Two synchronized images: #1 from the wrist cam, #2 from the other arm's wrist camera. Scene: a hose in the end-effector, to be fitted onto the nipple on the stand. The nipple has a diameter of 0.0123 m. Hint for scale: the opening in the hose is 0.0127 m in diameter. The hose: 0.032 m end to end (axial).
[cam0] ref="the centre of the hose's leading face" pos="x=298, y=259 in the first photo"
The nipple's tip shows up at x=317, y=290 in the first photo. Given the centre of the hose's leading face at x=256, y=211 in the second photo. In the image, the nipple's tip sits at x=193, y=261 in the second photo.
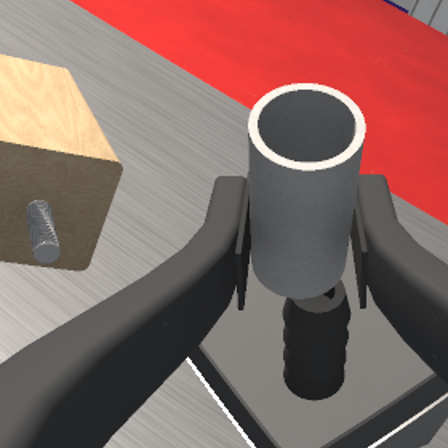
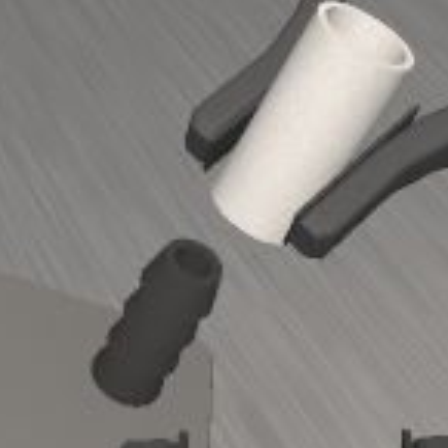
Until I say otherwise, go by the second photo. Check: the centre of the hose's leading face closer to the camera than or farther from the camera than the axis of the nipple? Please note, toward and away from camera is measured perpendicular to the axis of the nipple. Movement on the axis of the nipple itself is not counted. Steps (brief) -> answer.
The second photo: leading end at x=256, y=211, nipple at x=193, y=261
The first photo: leading end at x=298, y=259, nipple at x=317, y=290
Let g be the gap along the axis, d the offset away from the second photo's camera, and s the offset to the right in the second photo
s ≈ 4.2 mm
In the second photo it looks 11.0 mm out along the axis: 0.77 g + 0.64 d - 0.01 s = 11.0
In the first photo it looks 4.9 mm out along the axis: 0.61 g - 0.75 d - 0.27 s = 4.9
Solving: g = 12.5 mm, d = 2.2 mm
Answer: farther

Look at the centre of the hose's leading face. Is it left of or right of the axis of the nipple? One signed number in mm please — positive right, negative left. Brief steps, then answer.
Leading end at x=256, y=211, nipple at x=193, y=261
Gap along the axis ≈ 12.5 mm
Pushed straight on, it lands at x=222, y=268
Its miss has a component of 27.8 px right
Scale that way ≈ 6.61 px/mm
Offset = 27.8 / 6.61 = 4.2 mm
Answer: 4.2

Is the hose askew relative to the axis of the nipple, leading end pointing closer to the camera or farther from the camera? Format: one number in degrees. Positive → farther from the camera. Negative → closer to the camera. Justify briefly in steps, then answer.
Leading end at x=256, y=211
30 mm back along its center line: x=359, y=46
If it were straight, that would be at x=351, y=56
The difference has a component of 14.0 px farther from the camera
At about 3.62 px/mm, that's 14.0 / 3.62 = 3.9 mm
Its rear end leans asin(3.9 / 30) = 7° that way, so its leading end points closer to the camera
Answer: -7
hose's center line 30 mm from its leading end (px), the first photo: x=306, y=134
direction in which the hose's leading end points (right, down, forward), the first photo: [-0.03, 0.72, 0.70]
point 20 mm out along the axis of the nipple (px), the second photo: x=249, y=167
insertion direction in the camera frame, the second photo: [-0.43, 0.66, 0.61]
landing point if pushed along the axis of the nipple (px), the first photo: x=297, y=305
